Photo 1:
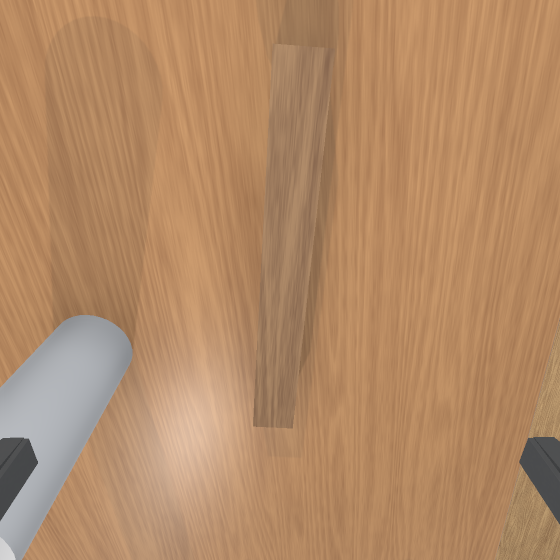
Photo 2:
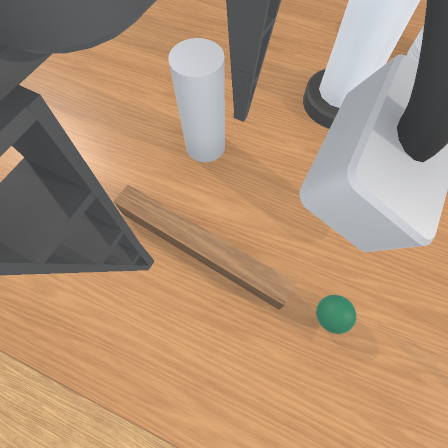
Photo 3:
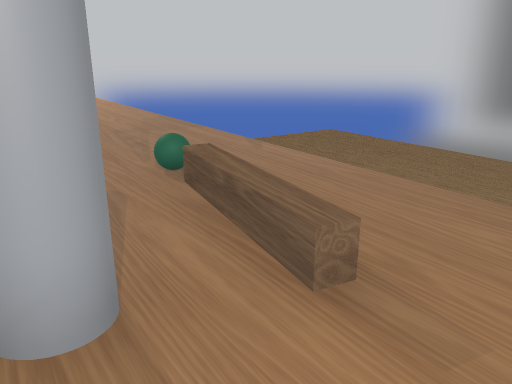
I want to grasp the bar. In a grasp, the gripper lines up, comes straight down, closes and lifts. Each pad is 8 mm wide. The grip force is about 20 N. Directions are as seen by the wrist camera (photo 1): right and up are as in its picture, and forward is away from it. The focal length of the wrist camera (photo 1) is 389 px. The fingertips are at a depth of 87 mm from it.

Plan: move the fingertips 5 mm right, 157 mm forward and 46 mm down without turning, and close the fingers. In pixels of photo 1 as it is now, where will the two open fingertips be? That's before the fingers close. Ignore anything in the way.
(200, 413) and (374, 413)

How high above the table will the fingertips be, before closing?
14 mm

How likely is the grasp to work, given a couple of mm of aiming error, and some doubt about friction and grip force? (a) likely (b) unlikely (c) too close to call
c

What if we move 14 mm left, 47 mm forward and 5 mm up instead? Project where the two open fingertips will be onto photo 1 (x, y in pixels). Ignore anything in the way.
(80, 375) and (397, 374)

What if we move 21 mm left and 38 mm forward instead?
(43, 398) and (382, 397)
